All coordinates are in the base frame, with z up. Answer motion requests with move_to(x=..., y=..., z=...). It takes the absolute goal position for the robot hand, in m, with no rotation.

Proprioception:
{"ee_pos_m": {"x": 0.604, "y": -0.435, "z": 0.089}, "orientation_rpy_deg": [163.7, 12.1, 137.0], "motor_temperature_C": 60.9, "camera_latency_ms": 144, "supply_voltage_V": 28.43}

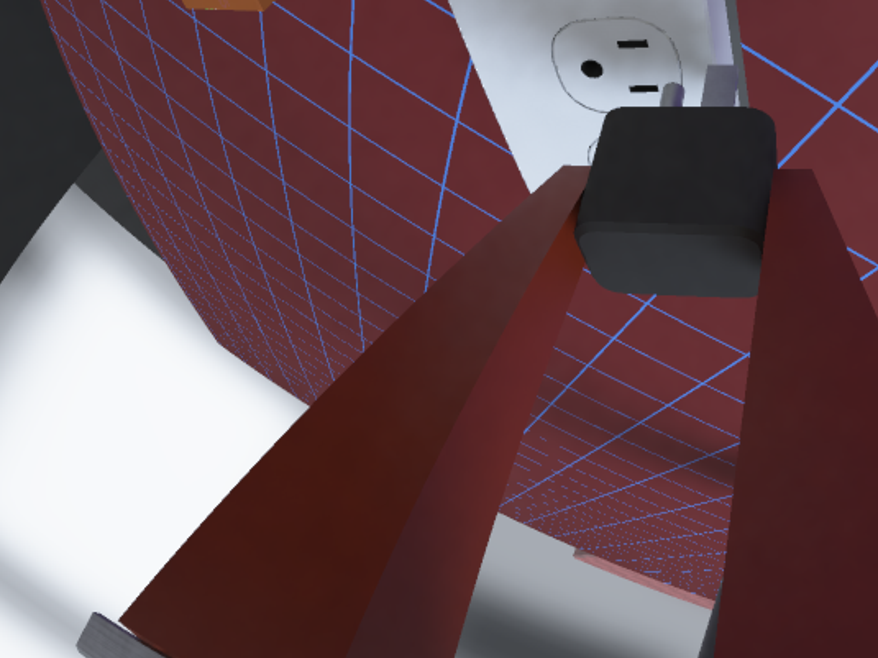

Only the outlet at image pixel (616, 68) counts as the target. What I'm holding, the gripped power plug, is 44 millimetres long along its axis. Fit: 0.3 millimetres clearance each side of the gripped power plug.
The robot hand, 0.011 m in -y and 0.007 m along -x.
move_to(x=0.597, y=-0.446, z=0.089)
